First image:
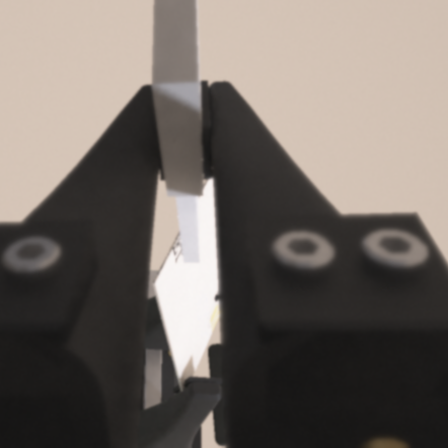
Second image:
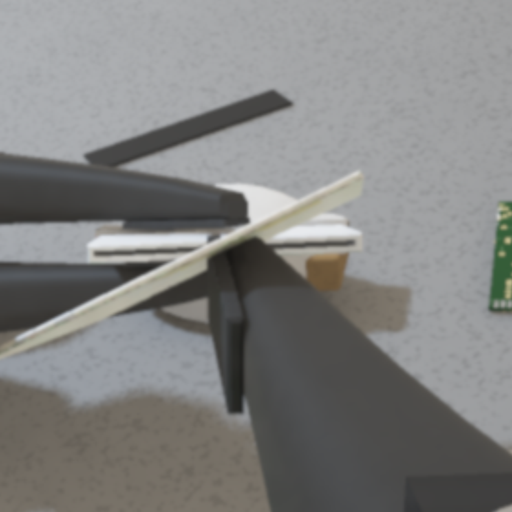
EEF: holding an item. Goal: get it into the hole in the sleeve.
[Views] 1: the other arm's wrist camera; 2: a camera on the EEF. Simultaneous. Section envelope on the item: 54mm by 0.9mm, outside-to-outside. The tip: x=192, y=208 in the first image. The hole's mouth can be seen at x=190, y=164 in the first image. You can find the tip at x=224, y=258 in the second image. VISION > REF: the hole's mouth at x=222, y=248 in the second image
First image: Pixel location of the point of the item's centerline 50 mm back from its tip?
x=204, y=290
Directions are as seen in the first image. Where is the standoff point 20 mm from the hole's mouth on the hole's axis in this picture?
x=192, y=201
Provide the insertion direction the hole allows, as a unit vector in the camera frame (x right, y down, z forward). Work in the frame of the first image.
[-0.10, -0.54, -0.83]
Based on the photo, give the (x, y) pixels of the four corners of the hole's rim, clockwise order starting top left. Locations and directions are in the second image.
x=98, y=250, x=350, y=239, x=350, y=246, x=98, y=257
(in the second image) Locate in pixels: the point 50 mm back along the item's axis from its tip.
x=186, y=268
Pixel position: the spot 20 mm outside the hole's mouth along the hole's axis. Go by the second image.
x=224, y=255
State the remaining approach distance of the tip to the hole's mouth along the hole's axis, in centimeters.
2.44 cm
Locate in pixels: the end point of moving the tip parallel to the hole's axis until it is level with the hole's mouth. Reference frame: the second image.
x=222, y=249
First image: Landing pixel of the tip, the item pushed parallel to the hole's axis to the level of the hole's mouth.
x=189, y=164
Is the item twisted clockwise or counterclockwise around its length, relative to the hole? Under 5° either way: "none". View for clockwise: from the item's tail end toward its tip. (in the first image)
Counterclockwise
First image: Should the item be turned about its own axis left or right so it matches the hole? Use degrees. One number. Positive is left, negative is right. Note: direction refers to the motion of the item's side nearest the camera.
-24
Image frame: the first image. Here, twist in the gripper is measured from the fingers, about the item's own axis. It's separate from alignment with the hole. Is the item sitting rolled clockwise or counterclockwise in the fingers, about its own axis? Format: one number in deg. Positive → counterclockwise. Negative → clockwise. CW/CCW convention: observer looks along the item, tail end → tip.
+23
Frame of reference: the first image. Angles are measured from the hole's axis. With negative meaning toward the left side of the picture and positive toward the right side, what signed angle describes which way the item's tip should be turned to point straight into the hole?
+2°
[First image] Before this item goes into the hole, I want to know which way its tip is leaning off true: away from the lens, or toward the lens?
Away from the lens
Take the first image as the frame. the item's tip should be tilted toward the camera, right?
yes
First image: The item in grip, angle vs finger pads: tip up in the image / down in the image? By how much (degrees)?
Up, 11°
